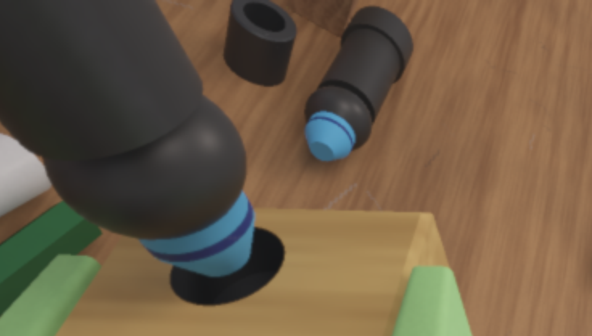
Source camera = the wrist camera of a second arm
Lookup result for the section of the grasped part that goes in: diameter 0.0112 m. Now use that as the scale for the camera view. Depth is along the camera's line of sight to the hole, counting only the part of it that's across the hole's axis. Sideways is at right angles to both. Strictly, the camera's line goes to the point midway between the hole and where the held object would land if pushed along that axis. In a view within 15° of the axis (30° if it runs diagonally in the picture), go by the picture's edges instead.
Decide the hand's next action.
It's lined up and straight, so slide it straight in.
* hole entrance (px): [228, 264]
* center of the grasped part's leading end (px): [223, 258]
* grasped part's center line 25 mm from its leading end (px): [63, 39]
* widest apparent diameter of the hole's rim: 120 px
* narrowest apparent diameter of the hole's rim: 73 px
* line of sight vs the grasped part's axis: 53°
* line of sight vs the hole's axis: 52°
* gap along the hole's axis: 1.0 mm
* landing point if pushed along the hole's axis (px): [228, 264]
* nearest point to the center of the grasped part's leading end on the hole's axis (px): [223, 258]
